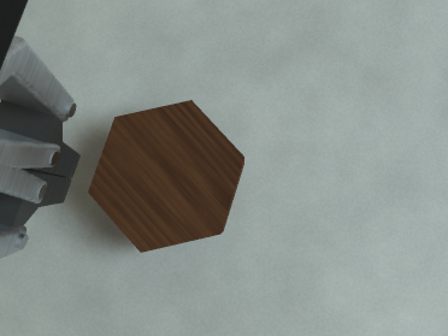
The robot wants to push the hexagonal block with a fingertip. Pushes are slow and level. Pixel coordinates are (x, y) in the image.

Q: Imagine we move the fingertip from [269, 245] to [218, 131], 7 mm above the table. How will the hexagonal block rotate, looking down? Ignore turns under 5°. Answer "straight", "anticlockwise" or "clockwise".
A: anticlockwise
